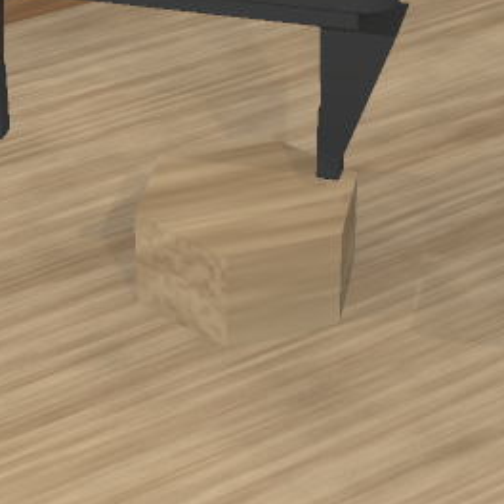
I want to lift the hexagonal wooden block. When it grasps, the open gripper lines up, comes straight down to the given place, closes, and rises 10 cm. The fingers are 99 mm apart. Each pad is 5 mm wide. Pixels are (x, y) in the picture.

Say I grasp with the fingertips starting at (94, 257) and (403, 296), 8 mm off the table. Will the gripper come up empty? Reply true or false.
false
